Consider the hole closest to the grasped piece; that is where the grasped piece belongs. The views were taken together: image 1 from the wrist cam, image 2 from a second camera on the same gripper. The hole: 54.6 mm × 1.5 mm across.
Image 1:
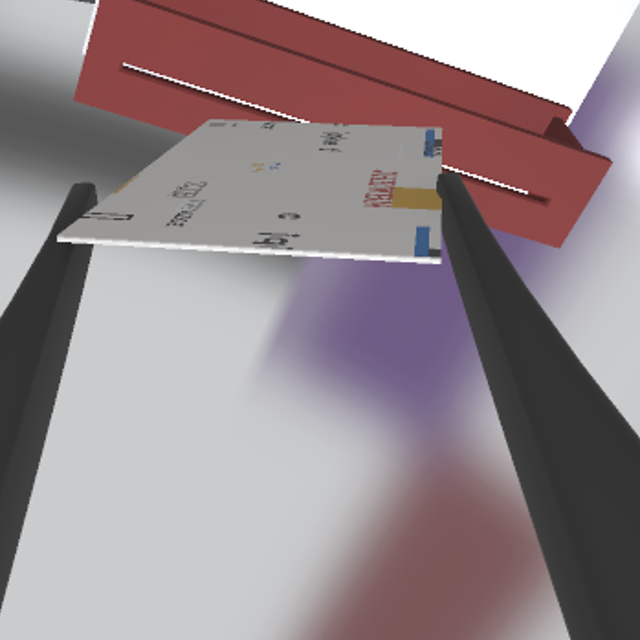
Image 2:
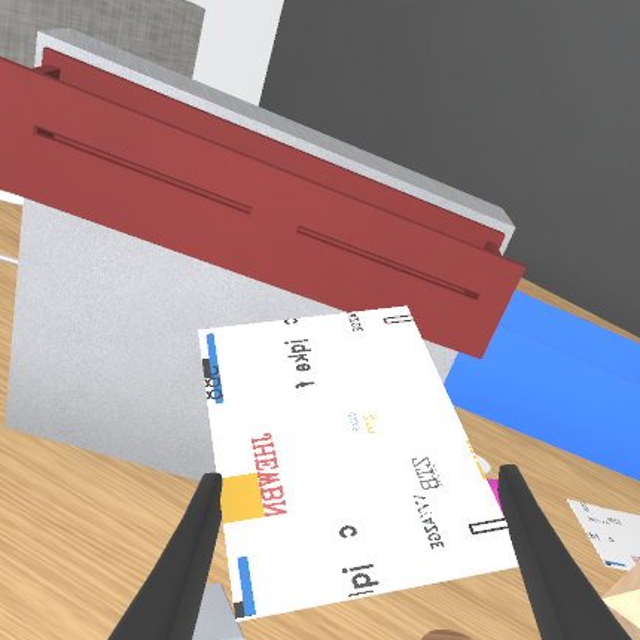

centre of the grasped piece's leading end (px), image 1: (324,125)
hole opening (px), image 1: (226,99)
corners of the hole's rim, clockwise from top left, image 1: (125,65), (322,127), (320,132), (124,70)
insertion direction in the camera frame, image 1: [-0.07, -0.53, 0.85]
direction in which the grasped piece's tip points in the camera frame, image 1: [0.14, -0.30, 0.94]
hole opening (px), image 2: (391,265)
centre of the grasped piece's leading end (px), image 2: (305,318)
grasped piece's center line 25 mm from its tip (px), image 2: (323,379)
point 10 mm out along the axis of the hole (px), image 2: (392,277)
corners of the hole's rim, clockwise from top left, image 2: (302,229), (476,295), (474,299), (301,234)
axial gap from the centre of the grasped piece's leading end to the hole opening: 27 mm
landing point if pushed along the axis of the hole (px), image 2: (311,284)
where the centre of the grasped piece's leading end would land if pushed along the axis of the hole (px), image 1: (315,79)
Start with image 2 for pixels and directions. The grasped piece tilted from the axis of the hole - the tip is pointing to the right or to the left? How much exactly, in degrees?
13° left
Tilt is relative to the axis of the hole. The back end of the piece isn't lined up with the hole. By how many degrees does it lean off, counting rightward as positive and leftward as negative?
+13°
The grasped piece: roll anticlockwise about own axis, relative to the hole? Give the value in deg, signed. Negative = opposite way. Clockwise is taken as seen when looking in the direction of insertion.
21
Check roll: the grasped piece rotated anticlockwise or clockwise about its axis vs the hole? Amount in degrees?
21° anticlockwise
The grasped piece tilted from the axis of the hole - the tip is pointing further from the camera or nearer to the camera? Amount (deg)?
13° nearer
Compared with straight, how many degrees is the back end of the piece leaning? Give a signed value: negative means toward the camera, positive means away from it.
+13°
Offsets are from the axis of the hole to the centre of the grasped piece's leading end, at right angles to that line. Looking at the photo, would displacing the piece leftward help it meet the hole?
No
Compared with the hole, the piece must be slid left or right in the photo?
Right
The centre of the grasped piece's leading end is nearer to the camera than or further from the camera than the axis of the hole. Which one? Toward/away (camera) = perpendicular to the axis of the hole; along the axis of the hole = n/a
further
